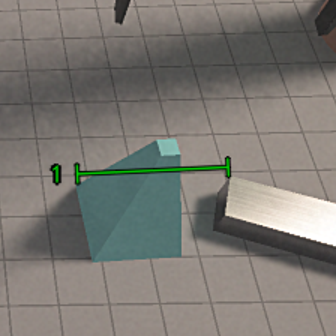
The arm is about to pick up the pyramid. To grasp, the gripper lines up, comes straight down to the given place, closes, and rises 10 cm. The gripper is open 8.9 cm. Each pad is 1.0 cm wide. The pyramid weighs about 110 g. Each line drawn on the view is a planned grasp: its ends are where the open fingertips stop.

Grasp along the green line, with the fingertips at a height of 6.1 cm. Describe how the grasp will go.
It's held firmly, and lifts cleanly.
